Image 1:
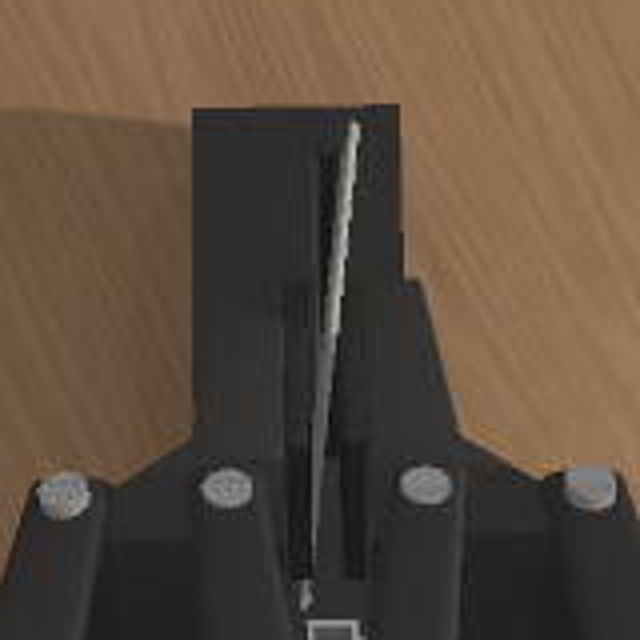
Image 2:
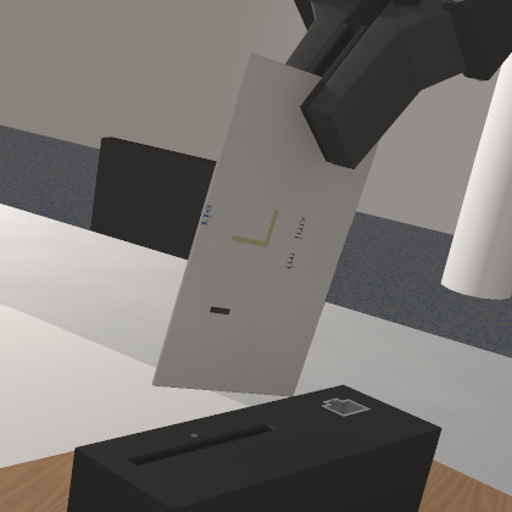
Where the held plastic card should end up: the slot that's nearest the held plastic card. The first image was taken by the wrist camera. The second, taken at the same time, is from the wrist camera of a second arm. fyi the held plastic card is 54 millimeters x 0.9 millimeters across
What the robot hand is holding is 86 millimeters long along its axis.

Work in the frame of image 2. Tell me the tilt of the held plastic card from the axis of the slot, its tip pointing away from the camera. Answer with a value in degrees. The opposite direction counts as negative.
-8
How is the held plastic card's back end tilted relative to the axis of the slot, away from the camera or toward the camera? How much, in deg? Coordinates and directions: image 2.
away, 8°
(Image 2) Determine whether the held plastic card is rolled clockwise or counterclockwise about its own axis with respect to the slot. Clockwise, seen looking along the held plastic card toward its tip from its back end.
clockwise
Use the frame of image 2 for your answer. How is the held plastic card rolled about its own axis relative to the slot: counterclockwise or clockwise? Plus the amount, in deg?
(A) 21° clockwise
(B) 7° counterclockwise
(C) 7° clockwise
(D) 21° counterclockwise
C
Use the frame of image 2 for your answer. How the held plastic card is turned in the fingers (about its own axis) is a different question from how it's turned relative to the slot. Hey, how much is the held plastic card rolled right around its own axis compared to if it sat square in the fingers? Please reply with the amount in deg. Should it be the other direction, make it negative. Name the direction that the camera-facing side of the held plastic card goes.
-7
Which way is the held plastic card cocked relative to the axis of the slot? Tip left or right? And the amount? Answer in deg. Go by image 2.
left, 7°
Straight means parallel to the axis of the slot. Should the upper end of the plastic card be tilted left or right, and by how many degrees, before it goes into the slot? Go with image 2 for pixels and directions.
Left, 7 degrees
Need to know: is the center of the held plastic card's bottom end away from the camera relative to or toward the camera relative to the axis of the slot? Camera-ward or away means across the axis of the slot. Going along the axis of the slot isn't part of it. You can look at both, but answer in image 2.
away
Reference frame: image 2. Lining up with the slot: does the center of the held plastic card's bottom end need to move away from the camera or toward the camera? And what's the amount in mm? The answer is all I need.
toward, 3.0 mm
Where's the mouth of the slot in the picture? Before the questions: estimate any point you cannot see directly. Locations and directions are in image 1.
(327, 303)
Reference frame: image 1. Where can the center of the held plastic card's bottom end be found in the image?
(327, 316)
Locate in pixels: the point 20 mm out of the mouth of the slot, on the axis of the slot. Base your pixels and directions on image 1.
(327, 289)
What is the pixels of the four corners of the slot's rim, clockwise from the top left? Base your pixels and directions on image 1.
(316, 153), (333, 153), (338, 456), (321, 456)
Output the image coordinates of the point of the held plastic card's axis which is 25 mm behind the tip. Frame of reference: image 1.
(327, 327)
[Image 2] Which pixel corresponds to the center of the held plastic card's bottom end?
(225, 391)
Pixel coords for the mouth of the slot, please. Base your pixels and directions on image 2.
(206, 443)
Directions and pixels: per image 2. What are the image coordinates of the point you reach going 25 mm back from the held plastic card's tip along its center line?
(252, 306)
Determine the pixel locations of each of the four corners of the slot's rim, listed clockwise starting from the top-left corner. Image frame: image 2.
(129, 459), (267, 424), (275, 428), (137, 464)
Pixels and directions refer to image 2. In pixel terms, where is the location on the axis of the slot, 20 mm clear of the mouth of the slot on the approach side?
(218, 378)
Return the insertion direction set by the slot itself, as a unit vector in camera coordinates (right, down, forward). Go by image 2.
[-0.11, 0.90, 0.42]
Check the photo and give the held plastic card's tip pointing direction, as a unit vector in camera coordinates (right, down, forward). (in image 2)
[-0.25, 0.92, 0.31]
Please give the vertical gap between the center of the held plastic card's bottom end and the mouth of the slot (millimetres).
15.5 mm
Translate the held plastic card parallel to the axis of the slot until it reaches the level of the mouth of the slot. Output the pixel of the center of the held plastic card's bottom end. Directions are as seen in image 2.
(216, 440)
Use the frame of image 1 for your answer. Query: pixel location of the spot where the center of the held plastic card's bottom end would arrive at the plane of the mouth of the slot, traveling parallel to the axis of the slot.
(327, 325)
